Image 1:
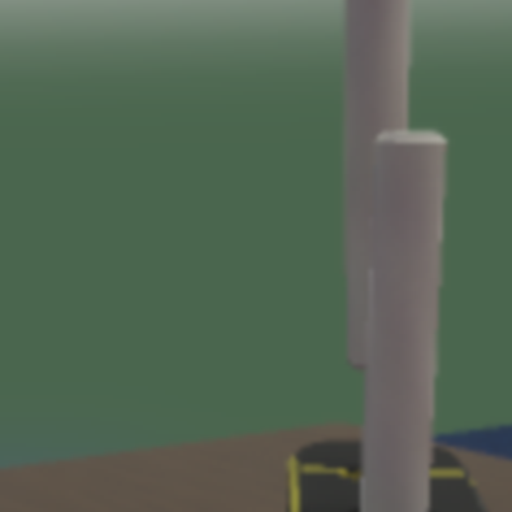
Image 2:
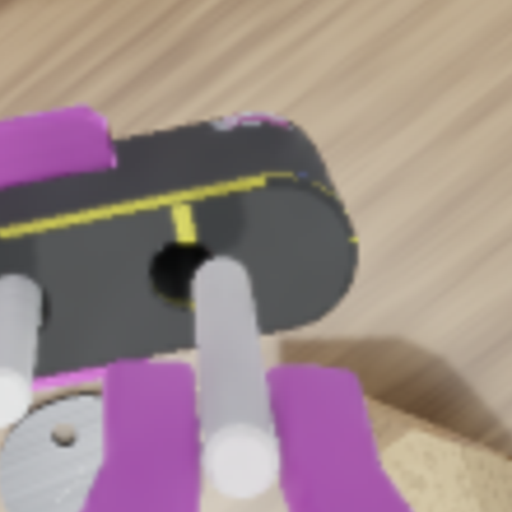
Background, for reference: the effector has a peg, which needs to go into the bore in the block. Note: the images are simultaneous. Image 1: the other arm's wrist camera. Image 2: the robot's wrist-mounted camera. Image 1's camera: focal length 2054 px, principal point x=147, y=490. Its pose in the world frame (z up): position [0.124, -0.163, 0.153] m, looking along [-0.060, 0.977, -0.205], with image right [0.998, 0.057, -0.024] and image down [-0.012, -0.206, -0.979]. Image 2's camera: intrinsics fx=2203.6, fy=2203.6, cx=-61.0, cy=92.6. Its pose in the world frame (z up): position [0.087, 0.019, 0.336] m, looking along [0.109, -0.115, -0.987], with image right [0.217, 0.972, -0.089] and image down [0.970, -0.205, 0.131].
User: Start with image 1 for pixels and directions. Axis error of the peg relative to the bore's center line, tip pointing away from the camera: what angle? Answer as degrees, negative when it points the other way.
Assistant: +1
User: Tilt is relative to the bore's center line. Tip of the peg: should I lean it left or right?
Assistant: Left.
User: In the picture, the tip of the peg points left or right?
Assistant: right
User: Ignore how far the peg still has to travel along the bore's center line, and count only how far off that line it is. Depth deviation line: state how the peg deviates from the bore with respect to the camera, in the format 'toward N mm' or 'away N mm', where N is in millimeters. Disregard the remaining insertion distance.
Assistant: away 3.5 mm
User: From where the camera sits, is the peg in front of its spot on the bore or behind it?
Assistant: behind
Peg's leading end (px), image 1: x=376, y=367
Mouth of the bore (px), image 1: x=381, y=473
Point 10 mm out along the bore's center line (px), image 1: x=386, y=359
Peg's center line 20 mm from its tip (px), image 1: x=377, y=137
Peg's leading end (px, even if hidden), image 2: x=221, y=284
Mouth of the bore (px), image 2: x=183, y=274
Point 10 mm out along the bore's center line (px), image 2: x=186, y=300
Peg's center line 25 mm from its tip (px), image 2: x=228, y=349
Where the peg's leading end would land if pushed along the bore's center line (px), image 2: x=217, y=261
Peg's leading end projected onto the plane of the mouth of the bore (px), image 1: x=372, y=465
